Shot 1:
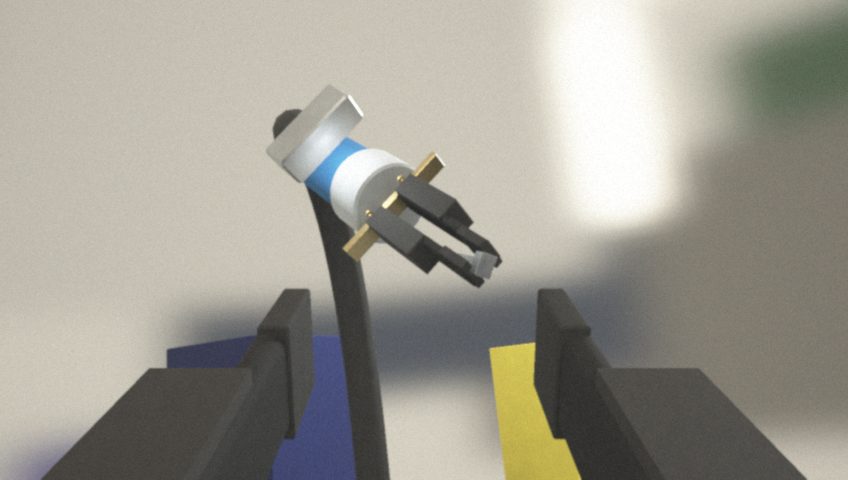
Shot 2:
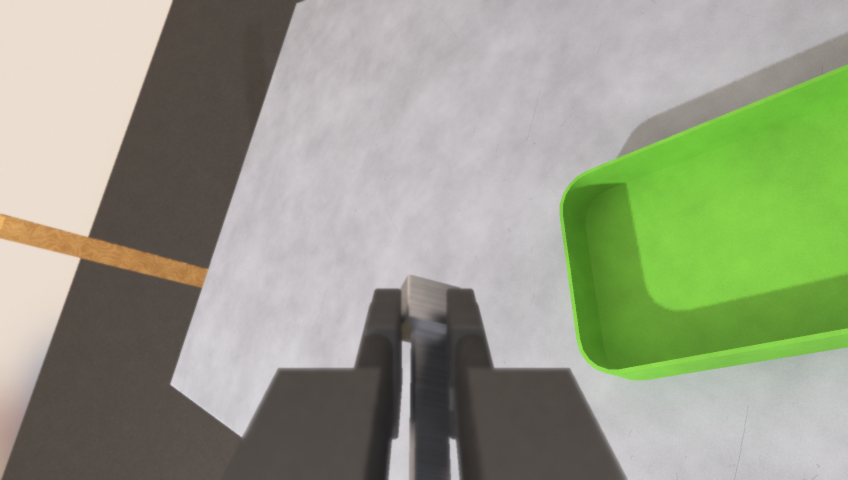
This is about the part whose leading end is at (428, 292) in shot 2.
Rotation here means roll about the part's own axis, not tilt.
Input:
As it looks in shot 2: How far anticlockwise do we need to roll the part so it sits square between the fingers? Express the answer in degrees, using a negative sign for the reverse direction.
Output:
22.0

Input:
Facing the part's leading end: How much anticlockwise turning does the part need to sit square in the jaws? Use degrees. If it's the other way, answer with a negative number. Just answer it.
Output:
-22.0

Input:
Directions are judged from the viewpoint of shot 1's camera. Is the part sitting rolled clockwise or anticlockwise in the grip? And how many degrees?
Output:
Anticlockwise, 22.0°

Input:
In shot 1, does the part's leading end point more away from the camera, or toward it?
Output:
Toward
